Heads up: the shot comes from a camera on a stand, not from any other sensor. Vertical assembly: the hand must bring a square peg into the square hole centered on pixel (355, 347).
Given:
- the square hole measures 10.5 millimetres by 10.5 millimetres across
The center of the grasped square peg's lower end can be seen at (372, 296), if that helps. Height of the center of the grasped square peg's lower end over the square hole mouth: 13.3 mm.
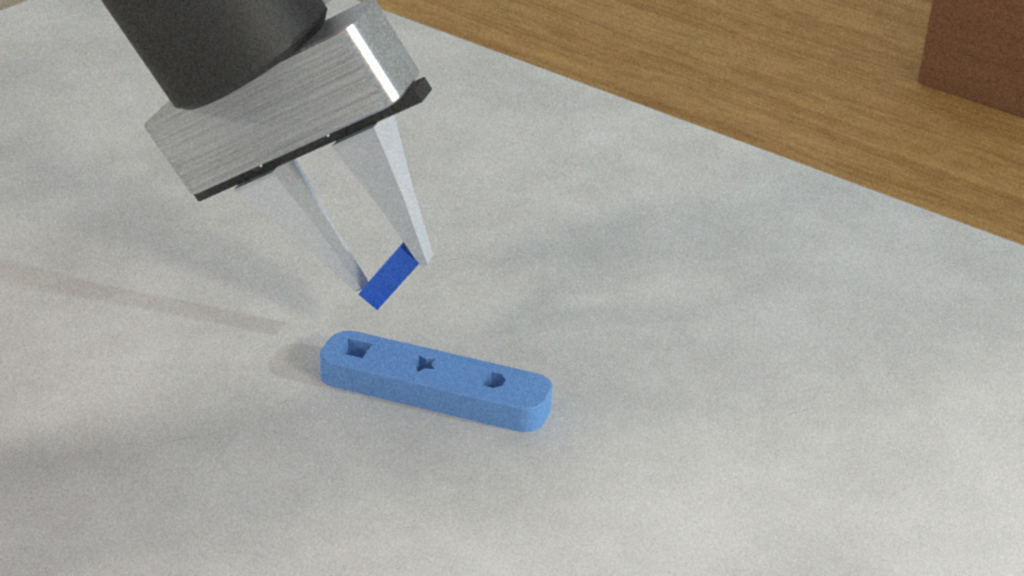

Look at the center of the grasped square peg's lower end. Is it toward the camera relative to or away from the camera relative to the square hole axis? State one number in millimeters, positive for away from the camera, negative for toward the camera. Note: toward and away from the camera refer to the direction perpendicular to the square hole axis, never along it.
16
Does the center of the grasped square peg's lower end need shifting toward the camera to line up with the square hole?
Yes
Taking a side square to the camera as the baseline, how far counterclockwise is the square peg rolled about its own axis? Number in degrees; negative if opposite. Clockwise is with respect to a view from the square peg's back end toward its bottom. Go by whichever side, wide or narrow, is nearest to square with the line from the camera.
2
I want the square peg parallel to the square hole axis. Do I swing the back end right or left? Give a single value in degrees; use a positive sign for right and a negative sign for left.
-32
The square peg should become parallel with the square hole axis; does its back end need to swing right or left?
Left
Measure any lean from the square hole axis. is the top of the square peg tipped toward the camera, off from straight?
yes
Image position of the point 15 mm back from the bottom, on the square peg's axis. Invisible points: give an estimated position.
(392, 273)
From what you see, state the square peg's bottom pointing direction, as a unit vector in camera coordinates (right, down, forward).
[-0.57, 0.60, 0.56]
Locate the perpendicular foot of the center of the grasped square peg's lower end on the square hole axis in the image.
(354, 319)
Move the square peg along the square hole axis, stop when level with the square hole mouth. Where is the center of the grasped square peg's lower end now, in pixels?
(372, 324)
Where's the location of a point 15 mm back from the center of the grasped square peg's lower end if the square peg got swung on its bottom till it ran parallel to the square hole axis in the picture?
(372, 264)
